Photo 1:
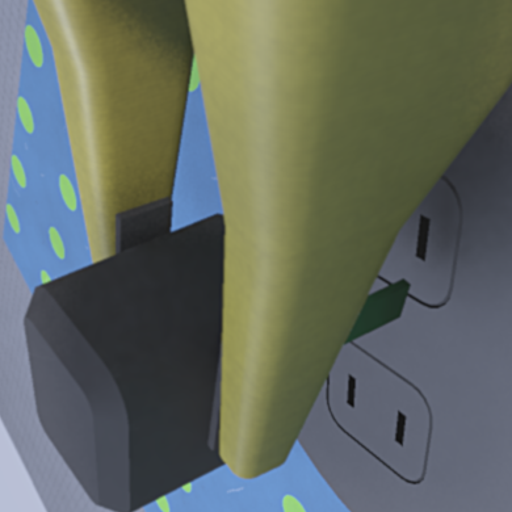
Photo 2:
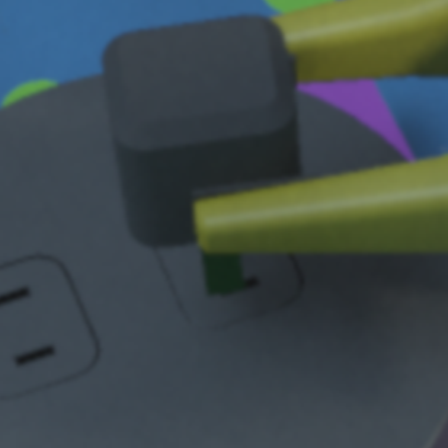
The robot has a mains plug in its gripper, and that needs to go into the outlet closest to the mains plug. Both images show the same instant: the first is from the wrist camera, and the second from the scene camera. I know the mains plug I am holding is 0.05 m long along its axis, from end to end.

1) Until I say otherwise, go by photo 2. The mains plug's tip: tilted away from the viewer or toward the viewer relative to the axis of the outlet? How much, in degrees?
Away, 1°

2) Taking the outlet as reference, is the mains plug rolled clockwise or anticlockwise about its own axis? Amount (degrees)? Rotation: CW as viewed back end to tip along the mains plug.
Clockwise, 13°

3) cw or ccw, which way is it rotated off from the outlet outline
cw

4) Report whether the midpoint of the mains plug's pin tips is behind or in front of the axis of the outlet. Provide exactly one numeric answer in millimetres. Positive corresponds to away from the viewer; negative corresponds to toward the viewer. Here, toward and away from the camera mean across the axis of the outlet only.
-6

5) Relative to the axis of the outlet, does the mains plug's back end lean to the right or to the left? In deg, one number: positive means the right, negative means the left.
-1
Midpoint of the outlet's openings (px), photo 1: [392, 222]
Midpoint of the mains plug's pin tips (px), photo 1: [374, 270]
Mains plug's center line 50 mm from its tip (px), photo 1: [65, 413]
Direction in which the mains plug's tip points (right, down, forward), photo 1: [0.85, -0.41, 0.32]
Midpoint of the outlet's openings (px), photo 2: [225, 257]
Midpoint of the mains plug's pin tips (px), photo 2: [220, 259]
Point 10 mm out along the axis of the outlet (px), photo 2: [222, 222]
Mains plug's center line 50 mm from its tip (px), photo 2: [197, 71]
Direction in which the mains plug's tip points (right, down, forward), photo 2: [0.03, 0.52, 0.85]
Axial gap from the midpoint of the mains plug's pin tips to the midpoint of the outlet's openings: 8 mm
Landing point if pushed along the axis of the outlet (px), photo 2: [223, 287]
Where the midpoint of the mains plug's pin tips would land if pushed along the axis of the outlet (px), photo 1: [417, 252]

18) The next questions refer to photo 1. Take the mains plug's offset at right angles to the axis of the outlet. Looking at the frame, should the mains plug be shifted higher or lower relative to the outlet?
Higher
